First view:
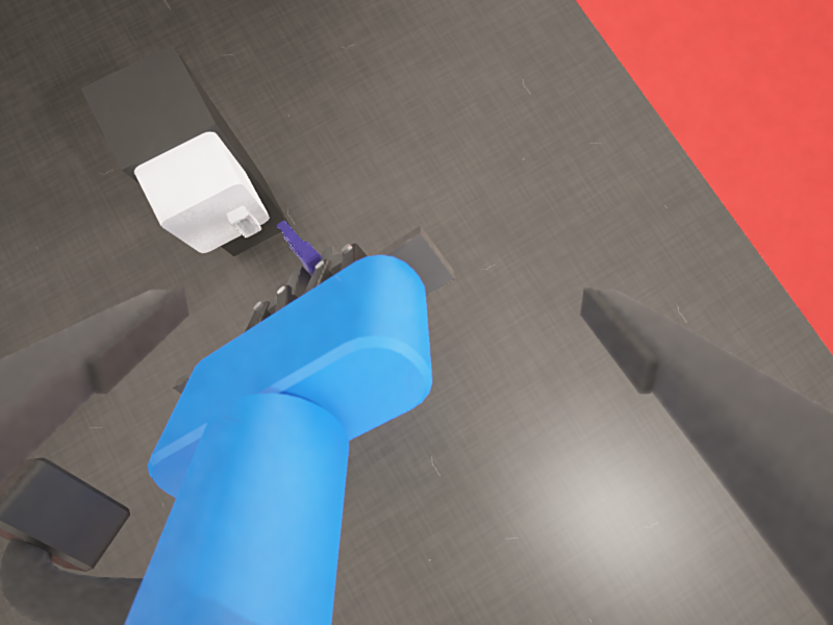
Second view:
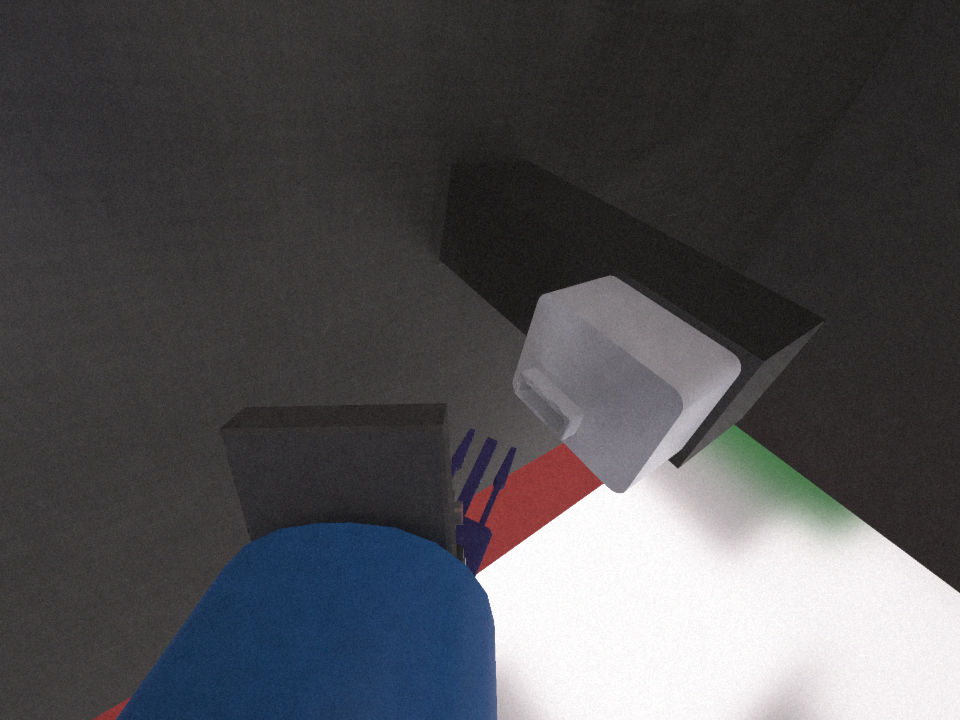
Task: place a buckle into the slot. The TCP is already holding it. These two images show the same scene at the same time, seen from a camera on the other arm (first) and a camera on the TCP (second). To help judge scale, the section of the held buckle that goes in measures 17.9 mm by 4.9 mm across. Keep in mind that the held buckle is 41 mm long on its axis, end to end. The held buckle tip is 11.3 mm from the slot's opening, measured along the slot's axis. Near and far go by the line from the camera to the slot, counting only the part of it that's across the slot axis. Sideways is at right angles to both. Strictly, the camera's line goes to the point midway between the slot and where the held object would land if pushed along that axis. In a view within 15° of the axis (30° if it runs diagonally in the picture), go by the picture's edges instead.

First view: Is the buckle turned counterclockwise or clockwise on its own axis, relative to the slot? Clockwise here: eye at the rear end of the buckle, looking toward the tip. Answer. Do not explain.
clockwise
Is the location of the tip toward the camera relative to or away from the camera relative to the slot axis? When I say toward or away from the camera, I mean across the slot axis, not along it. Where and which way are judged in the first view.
away
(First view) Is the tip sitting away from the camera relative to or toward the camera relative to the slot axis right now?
away
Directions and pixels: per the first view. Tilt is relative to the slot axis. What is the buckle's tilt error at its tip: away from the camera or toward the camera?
The tip is off by 32° away from the camera.
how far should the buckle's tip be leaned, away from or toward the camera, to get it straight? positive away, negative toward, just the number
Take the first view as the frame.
-32°
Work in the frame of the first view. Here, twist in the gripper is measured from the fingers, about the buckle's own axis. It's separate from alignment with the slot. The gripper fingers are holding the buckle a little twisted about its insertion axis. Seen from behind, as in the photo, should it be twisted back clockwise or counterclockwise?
Counterclockwise
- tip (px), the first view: (287, 233)
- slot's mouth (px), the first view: (247, 227)
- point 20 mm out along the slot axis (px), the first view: (264, 259)
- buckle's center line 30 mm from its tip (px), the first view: (311, 262)
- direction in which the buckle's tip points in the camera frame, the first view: [-0.56, -0.56, 0.60]
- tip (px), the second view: (492, 441)
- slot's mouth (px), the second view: (540, 405)
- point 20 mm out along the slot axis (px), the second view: (489, 430)
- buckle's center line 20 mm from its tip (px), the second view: (466, 496)
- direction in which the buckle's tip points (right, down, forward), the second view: [0.39, -0.67, 0.63]
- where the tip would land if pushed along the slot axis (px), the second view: (518, 428)
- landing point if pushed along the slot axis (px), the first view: (277, 216)
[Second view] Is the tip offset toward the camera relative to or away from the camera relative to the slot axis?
away
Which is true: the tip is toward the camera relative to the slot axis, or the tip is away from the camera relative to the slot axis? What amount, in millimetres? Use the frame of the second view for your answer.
away, 16.4 mm
